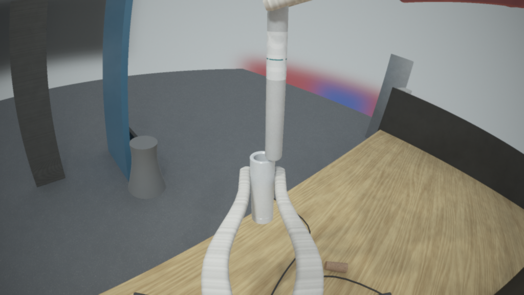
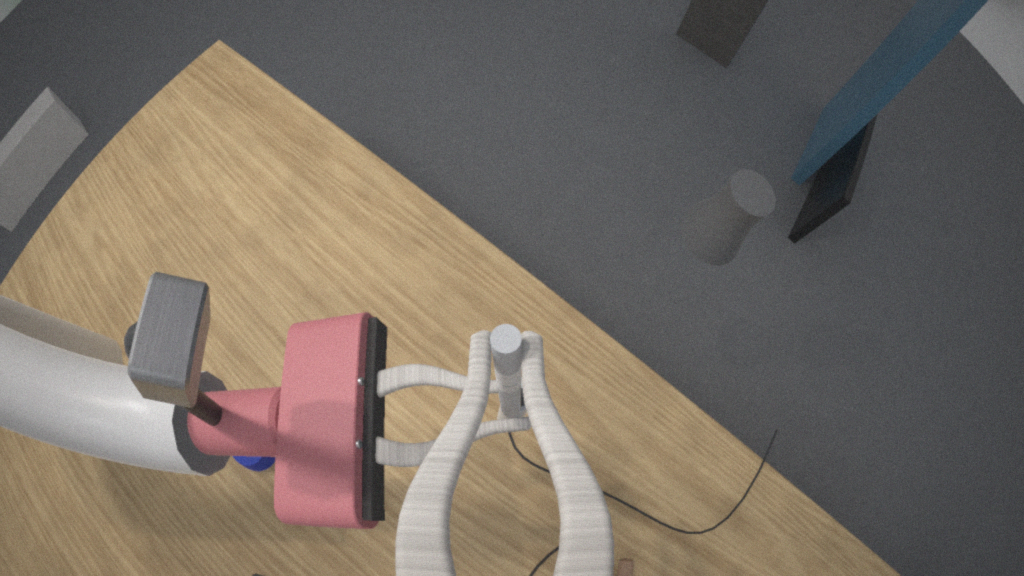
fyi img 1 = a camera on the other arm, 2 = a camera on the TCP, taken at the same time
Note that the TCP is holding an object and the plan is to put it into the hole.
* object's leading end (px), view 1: [273, 156]
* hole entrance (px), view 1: [262, 156]
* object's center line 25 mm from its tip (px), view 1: [274, 114]
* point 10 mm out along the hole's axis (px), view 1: [262, 140]
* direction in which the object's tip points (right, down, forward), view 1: [-0.01, 0.84, 0.54]
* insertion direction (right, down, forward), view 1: [0.00, 0.89, 0.45]
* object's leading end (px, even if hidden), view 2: [510, 408]
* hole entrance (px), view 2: [517, 396]
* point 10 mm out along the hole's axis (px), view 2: [520, 390]
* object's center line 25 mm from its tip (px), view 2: [509, 394]
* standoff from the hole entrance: 1.8 mm
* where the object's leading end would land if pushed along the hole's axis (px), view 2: [510, 409]
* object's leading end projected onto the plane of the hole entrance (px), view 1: [273, 159]
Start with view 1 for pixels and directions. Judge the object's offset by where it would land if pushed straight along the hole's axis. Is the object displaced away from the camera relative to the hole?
No
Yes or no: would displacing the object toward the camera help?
No
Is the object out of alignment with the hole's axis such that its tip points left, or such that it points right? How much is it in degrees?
1° left
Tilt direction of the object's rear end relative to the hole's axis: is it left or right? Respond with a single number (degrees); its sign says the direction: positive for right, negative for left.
1
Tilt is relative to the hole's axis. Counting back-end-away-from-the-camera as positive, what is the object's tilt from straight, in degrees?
-6 degrees
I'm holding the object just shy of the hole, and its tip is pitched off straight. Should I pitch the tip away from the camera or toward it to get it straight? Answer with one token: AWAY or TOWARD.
TOWARD
